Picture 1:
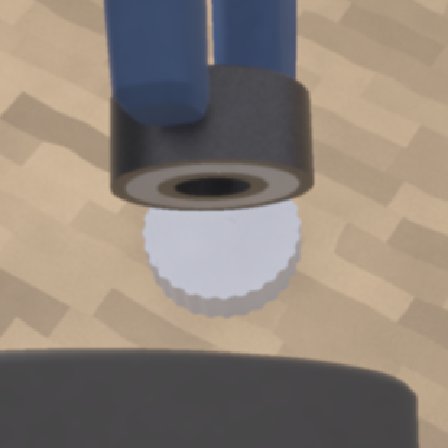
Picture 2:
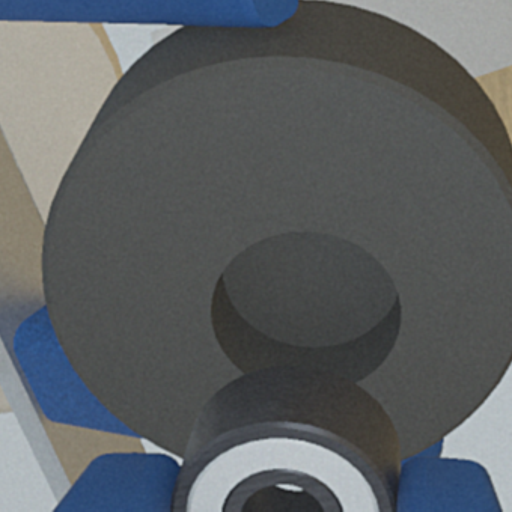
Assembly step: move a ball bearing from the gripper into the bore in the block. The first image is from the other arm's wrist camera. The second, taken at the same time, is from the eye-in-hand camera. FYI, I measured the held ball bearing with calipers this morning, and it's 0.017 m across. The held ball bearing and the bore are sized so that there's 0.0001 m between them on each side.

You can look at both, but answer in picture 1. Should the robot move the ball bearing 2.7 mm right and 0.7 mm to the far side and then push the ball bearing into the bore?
Not yet. That move goes the wrong way. Tilt the ball bearing's tail end 2.6 deg right, pivoting on its leading end. Shift the ball bearing 2.7 mm left and 0.7 mm to the far side. Then push it straight in.
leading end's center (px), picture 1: (212,187)
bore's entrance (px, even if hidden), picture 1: (174,391)
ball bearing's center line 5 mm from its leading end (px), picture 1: (211,129)
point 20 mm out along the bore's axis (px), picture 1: (181,150)
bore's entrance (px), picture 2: (306,315)
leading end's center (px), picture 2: (295,456)
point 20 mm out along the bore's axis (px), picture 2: (287,454)
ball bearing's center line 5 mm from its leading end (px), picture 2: (287,496)
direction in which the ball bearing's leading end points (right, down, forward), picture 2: [0.00, -0.36, 0.93]
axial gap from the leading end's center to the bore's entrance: 16.6 mm
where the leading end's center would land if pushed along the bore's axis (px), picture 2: (310,341)
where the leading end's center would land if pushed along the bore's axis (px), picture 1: (208,390)
